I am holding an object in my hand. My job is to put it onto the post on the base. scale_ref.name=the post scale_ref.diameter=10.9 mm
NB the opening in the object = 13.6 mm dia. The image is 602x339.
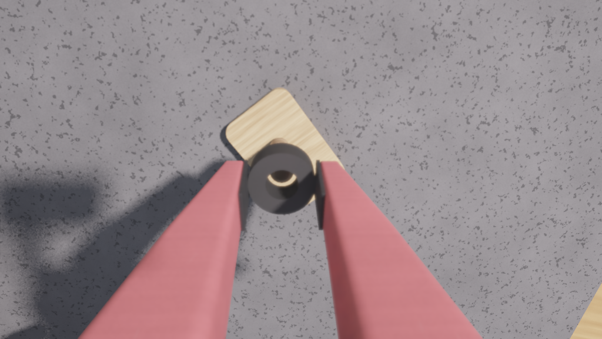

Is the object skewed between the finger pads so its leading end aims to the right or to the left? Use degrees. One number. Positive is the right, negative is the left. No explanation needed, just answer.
0
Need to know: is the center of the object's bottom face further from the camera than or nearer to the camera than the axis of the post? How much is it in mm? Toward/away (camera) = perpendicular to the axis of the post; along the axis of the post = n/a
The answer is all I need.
nearer, 1.6 mm
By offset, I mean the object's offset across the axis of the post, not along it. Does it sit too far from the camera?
No.
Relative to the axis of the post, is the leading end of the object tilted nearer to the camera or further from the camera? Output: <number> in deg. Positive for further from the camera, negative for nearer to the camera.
-4
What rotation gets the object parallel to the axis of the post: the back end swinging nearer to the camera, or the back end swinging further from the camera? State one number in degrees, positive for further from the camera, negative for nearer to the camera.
-4
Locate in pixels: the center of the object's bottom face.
[282, 172]
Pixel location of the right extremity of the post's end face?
[289, 172]
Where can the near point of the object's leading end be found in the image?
[279, 142]
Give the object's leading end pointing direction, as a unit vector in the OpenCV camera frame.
[-0.05, -0.40, 0.91]
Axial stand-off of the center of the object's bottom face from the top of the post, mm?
3.2 mm
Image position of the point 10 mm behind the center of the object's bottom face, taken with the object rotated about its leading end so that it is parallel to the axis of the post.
[282, 180]
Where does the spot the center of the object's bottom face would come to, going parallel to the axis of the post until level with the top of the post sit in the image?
[281, 170]
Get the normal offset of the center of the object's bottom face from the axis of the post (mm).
1.6 mm
